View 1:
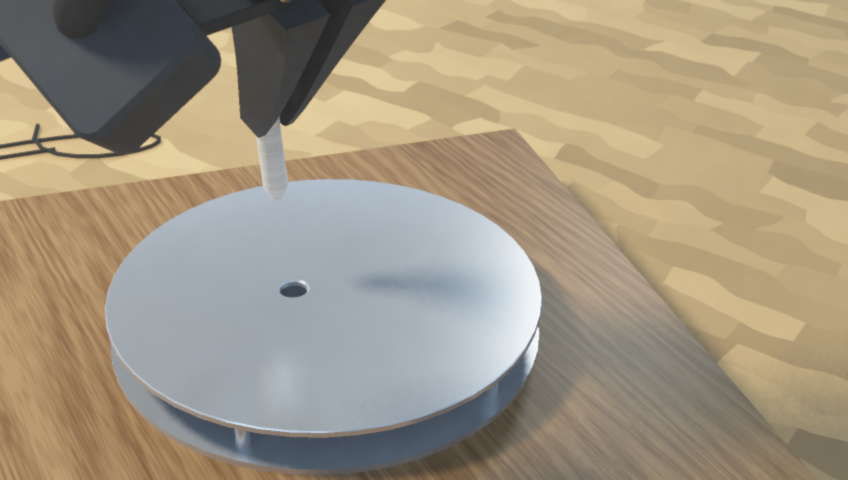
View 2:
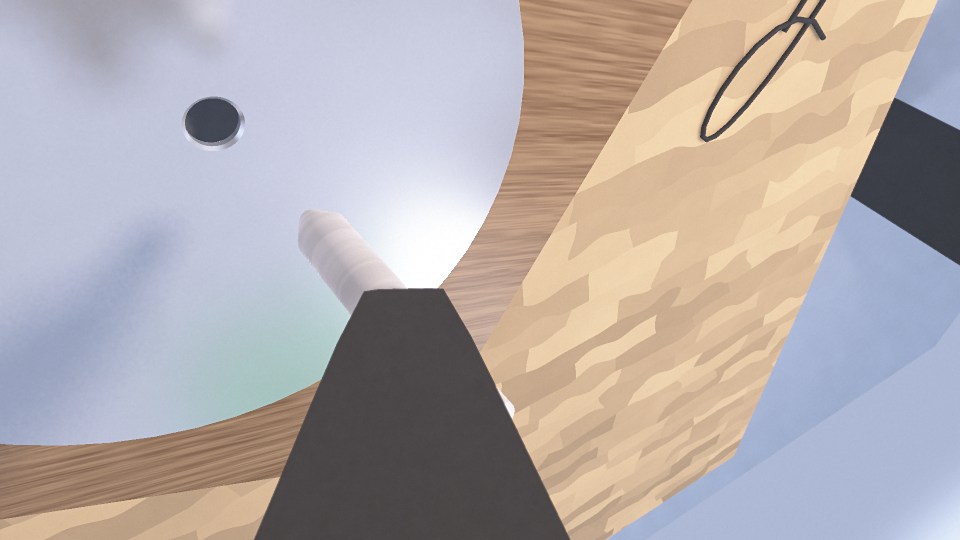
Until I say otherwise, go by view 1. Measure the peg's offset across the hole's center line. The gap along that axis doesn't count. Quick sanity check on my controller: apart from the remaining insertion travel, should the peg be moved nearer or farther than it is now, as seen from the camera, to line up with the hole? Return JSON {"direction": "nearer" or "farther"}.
{"direction": "nearer"}

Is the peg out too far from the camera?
Yes

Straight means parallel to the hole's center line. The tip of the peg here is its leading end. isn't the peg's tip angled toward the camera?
yes

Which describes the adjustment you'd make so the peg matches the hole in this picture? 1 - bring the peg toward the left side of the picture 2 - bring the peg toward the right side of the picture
2

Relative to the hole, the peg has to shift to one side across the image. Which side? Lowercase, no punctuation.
right

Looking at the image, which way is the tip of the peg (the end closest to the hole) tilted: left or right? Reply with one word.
right

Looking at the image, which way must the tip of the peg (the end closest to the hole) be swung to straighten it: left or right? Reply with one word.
left

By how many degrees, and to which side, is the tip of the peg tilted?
4° to the right
